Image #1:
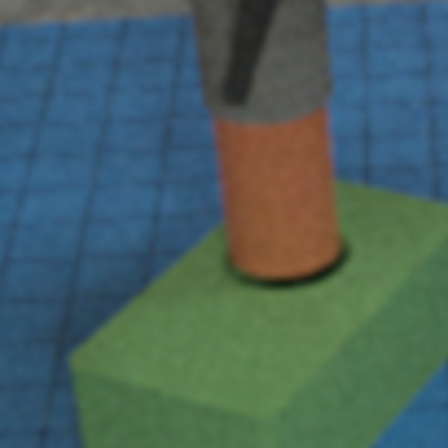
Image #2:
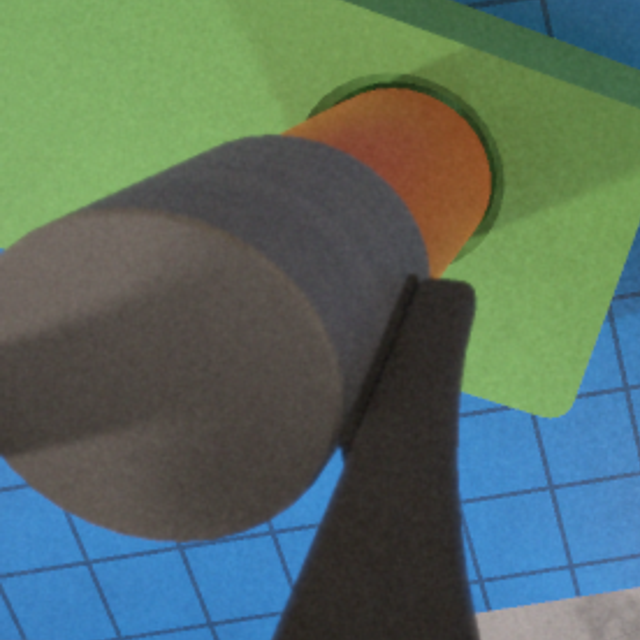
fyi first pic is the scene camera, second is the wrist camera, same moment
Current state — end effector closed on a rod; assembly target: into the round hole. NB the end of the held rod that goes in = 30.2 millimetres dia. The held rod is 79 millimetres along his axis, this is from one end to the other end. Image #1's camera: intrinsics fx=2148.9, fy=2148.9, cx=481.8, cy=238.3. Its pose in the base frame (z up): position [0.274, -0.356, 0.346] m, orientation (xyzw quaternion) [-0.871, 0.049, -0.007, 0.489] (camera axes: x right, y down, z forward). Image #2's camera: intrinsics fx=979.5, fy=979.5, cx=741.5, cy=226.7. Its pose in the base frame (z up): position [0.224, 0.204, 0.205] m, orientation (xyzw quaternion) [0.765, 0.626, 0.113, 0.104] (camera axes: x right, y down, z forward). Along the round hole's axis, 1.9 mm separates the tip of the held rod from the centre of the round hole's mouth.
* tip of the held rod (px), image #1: (284, 247)
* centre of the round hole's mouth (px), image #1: (286, 254)
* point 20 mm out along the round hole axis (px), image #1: (279, 191)
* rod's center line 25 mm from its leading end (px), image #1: (276, 167)
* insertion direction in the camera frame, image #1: [0.04, 0.85, 0.52]
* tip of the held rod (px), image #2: (400, 177)
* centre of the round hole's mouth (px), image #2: (399, 176)
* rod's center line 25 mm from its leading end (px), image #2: (350, 219)
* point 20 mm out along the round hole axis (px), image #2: (361, 209)
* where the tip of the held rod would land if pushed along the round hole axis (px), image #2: (403, 174)
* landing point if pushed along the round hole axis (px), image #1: (285, 253)
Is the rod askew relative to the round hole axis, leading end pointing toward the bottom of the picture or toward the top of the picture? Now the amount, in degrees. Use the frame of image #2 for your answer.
0°
